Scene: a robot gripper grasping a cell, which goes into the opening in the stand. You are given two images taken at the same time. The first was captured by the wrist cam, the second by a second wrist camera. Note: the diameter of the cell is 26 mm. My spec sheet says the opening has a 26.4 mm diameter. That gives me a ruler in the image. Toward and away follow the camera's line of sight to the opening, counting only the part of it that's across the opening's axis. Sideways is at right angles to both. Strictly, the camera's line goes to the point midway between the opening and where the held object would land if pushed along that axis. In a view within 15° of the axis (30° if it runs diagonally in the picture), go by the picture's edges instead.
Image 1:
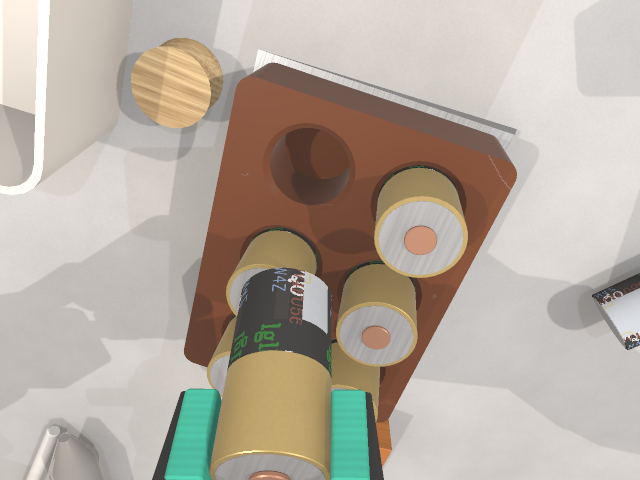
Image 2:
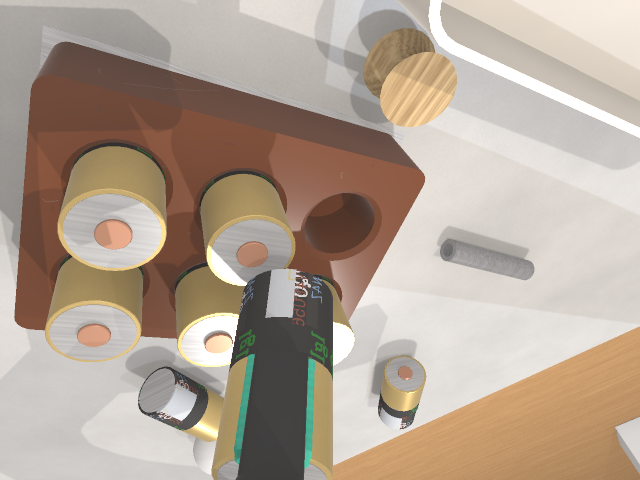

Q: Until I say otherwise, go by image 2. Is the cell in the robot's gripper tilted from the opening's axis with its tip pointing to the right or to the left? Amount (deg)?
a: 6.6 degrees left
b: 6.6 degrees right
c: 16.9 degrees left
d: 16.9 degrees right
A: d

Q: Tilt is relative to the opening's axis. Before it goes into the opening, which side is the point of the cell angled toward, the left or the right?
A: It's angled toward the right.

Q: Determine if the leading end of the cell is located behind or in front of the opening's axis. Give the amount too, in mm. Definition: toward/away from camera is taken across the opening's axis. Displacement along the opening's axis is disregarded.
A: In front, 11.1 mm

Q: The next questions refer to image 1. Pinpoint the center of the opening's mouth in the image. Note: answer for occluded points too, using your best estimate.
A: (308, 169)

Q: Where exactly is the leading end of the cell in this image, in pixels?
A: (286, 297)

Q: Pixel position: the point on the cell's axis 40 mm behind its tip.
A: (274, 432)

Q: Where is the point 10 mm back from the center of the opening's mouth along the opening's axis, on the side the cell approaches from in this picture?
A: (303, 181)

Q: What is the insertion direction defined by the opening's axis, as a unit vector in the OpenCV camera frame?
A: [0.14, -0.46, 0.87]

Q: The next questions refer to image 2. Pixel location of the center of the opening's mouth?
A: (341, 227)

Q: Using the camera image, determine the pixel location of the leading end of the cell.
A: (288, 298)

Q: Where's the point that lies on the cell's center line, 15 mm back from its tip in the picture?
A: (284, 342)

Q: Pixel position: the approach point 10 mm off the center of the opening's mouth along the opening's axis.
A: (350, 244)

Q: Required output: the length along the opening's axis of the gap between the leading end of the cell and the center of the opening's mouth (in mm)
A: 33.8 mm

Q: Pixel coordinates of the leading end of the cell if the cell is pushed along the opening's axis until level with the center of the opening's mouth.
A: (267, 230)

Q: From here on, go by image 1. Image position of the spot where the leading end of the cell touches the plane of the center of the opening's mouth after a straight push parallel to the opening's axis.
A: (306, 242)

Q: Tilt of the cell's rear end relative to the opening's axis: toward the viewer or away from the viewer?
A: Away
